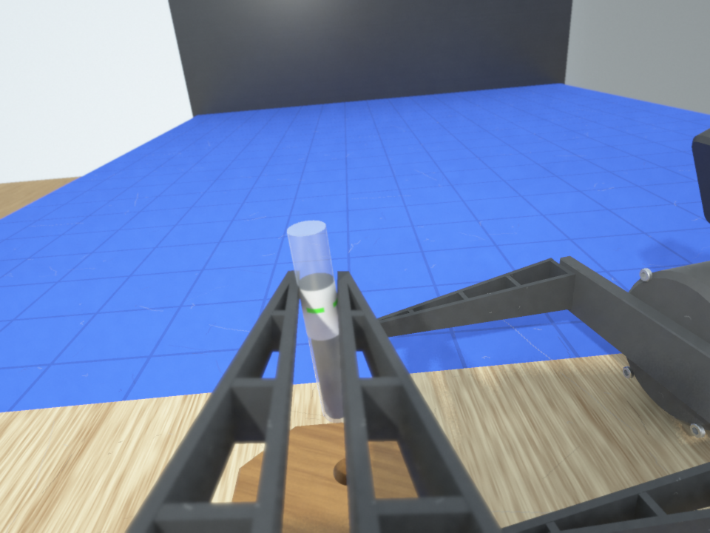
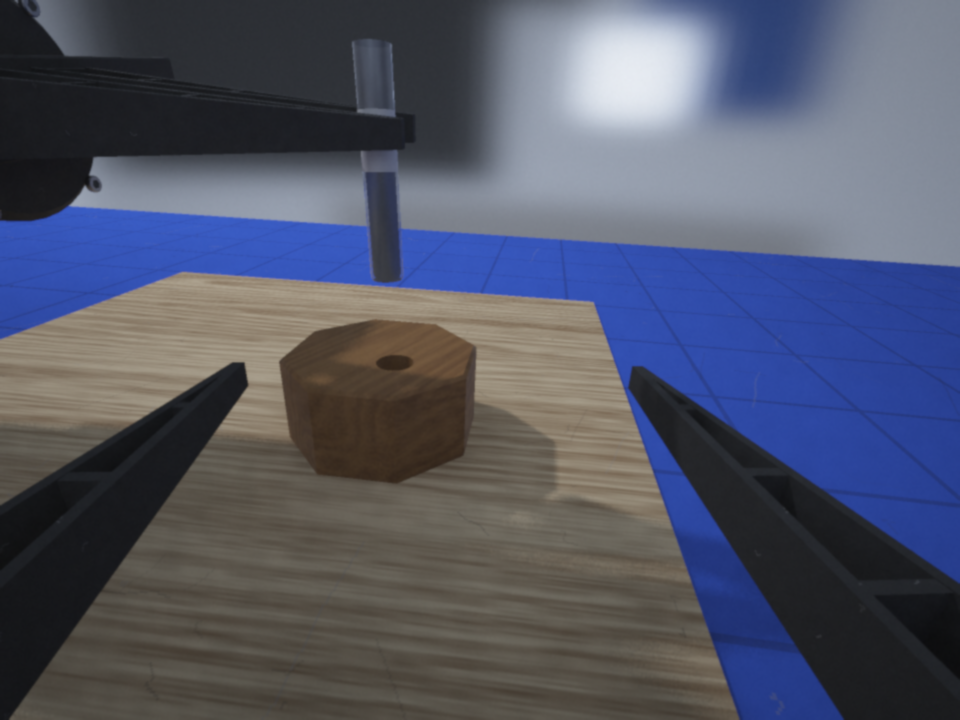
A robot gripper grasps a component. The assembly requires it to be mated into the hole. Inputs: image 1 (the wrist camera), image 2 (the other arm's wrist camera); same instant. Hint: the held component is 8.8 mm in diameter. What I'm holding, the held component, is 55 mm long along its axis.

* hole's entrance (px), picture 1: (351, 470)
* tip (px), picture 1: (338, 412)
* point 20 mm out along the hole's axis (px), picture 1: (345, 419)
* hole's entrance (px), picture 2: (394, 362)
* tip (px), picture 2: (387, 279)
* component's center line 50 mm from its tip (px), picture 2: (373, 69)
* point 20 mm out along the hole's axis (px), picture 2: (392, 296)
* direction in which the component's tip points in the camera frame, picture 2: [-0.01, 0.93, 0.38]
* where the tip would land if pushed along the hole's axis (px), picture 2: (390, 359)
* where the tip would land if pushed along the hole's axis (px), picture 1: (346, 475)
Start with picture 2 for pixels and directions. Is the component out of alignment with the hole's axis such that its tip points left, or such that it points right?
right
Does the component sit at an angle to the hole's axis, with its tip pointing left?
no
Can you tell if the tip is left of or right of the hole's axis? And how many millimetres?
left, 1.2 mm
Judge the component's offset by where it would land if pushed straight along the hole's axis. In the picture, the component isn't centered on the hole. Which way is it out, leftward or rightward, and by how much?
Leftward, 1.2 mm
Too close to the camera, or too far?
Too far.
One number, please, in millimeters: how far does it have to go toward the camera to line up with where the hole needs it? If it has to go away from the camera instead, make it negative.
+1.9 mm
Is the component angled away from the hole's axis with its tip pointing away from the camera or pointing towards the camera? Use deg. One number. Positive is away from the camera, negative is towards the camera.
-3
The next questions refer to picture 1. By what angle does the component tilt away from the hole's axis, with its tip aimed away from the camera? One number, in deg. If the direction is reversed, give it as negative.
+2
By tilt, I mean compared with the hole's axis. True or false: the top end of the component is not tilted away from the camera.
True
